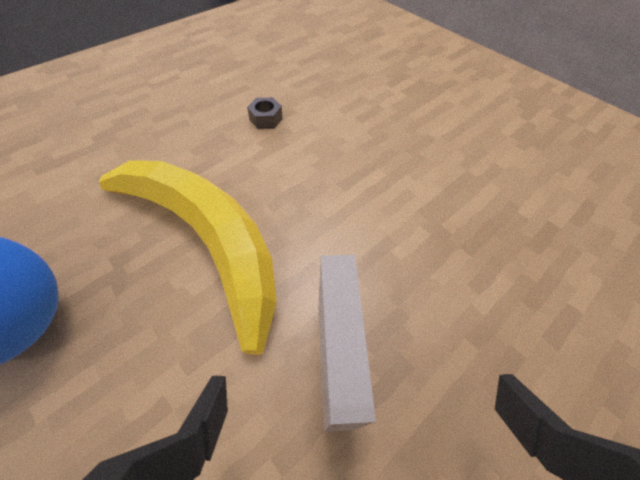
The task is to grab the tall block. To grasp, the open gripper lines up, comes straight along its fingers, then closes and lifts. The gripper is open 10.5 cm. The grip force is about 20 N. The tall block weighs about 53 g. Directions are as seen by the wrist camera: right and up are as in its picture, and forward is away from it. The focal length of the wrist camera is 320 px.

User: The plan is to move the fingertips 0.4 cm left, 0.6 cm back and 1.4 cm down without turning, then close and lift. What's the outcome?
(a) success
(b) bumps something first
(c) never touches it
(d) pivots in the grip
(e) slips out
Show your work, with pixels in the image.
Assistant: Open fingertips: (209, 440) and (493, 437)
Their height above the table: 4.4 cm
Way in: clear.
The fingers overlap it by 0.2 cm from their tips.
Width at the pads: 1.4 cm
Once gripped, the pads press on it head-on.
Weight: about 53 g
Center of mass: (338, 348)
The pads can hold that.
Answer: a
